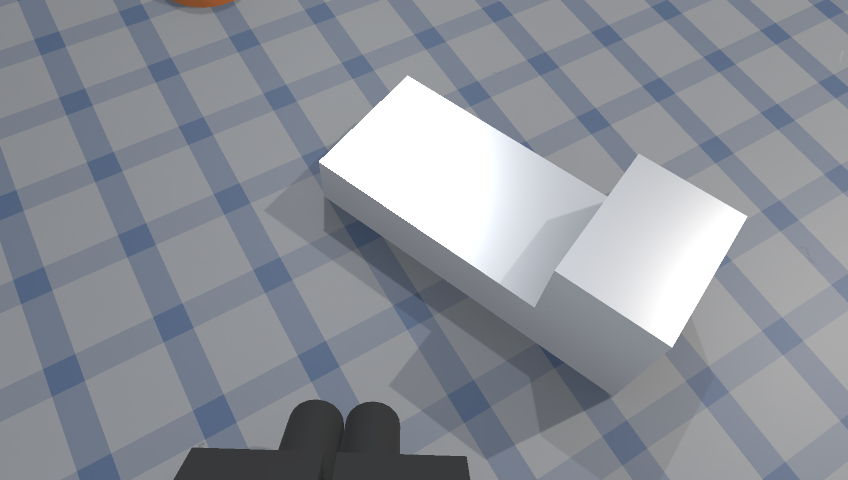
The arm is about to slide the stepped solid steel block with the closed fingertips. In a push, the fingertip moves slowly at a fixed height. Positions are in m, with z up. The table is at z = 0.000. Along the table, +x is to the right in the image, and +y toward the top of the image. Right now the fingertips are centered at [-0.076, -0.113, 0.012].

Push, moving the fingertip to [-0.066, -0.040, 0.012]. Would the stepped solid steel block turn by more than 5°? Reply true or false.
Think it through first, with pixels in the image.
The push goes from [345, 423] to [398, 153].
In the image, it goes mostly up.
The center of mass is at [534, 233].
The push's line passes left of the center of mass.
Pushing up, left of the center of mass, turns it clockwise.
Answer: true

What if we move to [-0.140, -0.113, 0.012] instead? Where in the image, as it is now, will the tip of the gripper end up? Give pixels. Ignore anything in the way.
[43, 419]

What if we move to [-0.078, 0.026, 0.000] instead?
[365, 13]

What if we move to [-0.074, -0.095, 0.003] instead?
[361, 357]

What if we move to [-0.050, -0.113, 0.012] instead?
[468, 424]
